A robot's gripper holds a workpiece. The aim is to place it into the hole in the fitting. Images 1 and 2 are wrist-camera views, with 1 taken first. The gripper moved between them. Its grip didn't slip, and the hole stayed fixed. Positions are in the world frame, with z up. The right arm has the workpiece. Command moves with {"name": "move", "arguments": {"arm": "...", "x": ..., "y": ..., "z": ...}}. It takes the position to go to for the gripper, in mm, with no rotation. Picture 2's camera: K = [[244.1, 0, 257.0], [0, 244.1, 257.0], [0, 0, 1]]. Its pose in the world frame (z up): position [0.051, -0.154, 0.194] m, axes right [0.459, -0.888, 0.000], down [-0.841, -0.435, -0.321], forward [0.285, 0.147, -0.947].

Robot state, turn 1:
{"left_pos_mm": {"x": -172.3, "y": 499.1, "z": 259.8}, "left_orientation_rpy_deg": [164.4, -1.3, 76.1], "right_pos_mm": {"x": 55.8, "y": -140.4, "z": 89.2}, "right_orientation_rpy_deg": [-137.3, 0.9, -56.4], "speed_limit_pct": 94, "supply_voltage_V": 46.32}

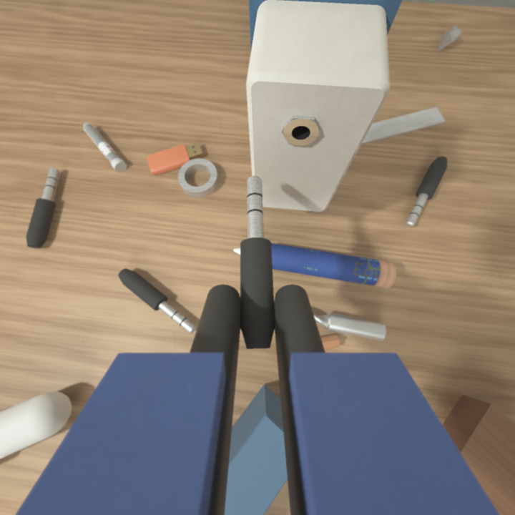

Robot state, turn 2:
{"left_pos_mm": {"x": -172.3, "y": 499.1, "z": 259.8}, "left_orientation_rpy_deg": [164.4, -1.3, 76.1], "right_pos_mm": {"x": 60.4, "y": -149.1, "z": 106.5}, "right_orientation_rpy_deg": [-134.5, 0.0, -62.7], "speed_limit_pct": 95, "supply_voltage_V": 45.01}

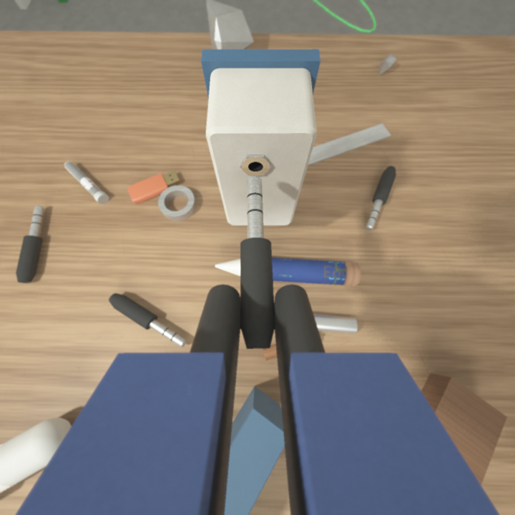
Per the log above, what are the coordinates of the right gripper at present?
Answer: {"x": 60.4, "y": -149.1, "z": 106.5}
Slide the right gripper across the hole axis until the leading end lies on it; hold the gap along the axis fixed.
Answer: {"name": "move", "arguments": {"arm": "right", "x": 60.6, "y": -149.6, "z": 106.4}}
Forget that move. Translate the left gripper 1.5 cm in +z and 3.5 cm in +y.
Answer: {"name": "move", "arguments": {"arm": "left", "x": -172.3, "y": 534.1, "z": 274.8}}
